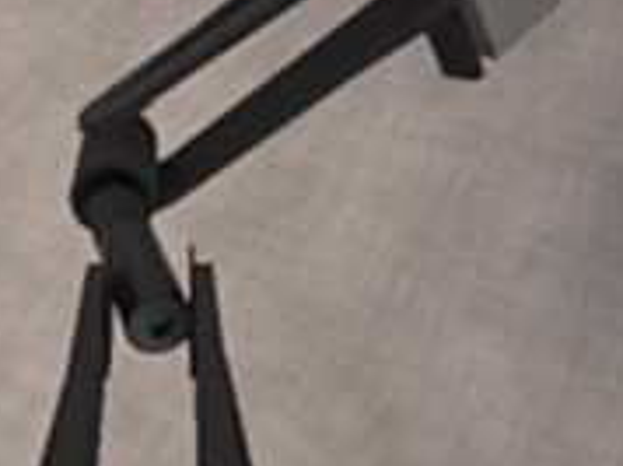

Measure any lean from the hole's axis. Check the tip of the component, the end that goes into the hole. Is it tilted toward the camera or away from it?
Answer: Away from it

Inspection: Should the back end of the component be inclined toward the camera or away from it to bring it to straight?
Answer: The back end should be inclined 2° away from the camera.

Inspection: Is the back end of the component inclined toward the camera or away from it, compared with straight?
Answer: The back end is inclined 2° toward the camera.

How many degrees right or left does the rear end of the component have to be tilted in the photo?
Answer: 13° left.

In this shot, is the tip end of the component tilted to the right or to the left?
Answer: It's tilted to the left.

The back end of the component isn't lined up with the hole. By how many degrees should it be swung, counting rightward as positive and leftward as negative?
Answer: -13°

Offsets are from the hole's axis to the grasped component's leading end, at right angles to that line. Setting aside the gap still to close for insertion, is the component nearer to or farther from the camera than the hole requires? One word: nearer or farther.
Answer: farther
